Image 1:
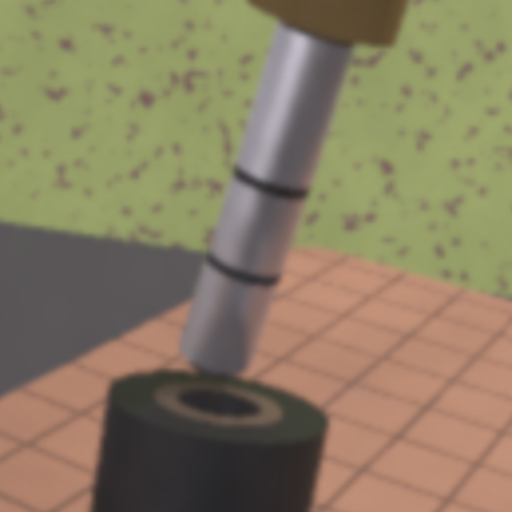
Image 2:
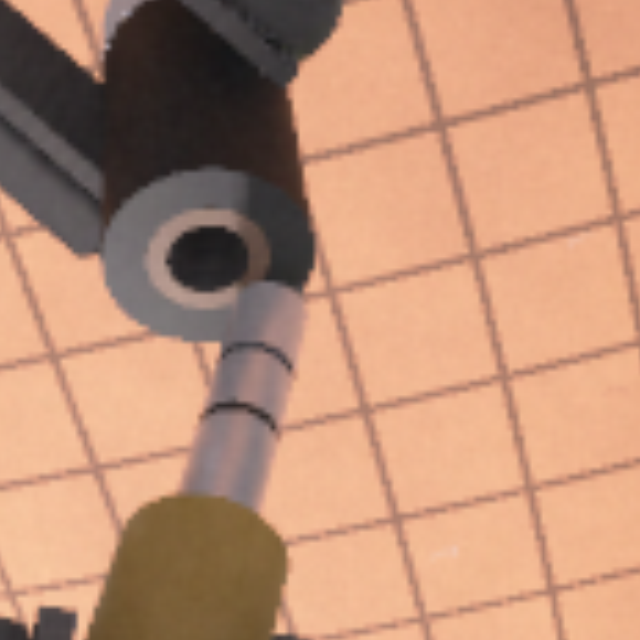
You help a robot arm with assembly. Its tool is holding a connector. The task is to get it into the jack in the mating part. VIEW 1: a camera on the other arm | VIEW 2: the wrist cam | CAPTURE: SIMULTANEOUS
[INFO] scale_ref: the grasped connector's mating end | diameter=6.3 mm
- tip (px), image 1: [211, 365]
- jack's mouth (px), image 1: [218, 403]
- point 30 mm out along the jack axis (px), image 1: [276, 21]
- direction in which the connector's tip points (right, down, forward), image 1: [-0.23, 0.91, 0.33]
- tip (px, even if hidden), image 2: [272, 306]
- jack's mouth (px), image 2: [208, 259]
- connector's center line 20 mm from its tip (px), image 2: [229, 463]
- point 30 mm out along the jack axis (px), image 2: [224, 516]
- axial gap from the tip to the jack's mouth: 1 mm
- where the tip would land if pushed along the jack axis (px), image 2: [271, 297]
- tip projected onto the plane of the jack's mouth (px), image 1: [209, 378]
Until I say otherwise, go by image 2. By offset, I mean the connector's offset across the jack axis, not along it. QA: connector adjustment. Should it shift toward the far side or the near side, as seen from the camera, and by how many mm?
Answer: Near side, 5 mm
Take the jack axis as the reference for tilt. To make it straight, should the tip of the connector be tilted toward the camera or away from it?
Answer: The tip should be tilted 3° toward the camera.
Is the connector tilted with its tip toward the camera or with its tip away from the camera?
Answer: It's tilted 3° with its tip away from the camera.
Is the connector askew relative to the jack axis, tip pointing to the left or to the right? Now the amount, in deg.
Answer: right, 13°
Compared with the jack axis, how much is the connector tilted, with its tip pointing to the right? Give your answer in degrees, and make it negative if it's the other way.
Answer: 13
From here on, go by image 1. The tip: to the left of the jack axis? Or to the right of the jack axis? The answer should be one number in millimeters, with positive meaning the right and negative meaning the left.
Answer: -1
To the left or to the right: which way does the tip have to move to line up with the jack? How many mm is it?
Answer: right, 1 mm
